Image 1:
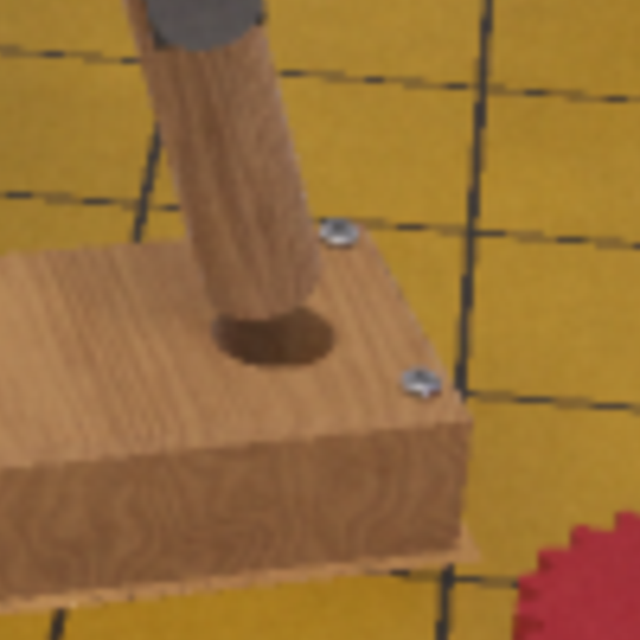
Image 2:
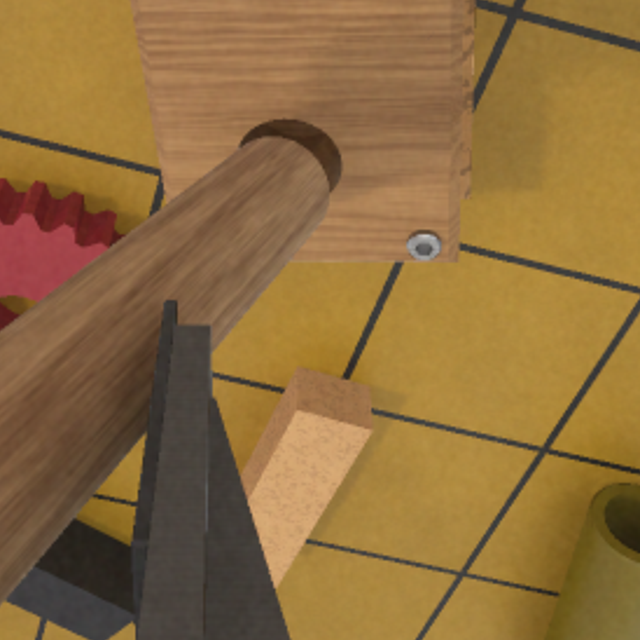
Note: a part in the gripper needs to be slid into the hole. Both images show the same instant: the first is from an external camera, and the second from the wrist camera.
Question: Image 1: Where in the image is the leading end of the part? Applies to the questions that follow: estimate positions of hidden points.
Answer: (261, 272)
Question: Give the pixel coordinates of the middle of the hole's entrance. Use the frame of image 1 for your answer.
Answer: (272, 333)
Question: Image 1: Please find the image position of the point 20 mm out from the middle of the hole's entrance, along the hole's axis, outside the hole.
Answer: (285, 202)
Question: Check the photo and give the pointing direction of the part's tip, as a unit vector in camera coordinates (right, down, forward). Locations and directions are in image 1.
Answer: [0.18, 0.67, 0.72]
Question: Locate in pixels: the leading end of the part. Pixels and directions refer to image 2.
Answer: (276, 190)
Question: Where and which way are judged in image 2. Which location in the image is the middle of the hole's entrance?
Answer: (288, 164)
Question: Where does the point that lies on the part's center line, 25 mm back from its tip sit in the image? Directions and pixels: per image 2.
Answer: (210, 252)
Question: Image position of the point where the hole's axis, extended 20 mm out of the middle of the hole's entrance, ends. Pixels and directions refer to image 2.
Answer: (274, 248)
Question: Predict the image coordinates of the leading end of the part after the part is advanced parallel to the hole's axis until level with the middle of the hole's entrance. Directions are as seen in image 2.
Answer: (283, 150)
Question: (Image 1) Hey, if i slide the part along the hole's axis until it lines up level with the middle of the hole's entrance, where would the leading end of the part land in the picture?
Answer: (255, 338)
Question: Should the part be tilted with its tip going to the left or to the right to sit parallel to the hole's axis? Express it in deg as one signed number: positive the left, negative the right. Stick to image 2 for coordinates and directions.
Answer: +15
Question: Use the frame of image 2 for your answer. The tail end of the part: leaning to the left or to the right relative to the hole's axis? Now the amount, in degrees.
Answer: 15 degrees left
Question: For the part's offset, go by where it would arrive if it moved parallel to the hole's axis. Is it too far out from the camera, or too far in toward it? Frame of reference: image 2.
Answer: Too far in toward the camera, 2.4 mm.
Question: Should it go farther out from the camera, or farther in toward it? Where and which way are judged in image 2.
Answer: Farther out from the camera, 2.4 mm.
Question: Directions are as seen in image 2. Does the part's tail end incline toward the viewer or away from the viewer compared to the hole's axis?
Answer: Toward
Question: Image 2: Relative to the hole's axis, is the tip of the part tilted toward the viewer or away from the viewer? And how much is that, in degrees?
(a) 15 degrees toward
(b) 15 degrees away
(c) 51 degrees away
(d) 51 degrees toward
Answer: b
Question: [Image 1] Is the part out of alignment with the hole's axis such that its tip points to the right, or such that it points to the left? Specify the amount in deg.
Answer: 13 degrees right
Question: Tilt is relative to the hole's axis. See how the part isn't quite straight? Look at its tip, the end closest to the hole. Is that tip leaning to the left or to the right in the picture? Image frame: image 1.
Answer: Right
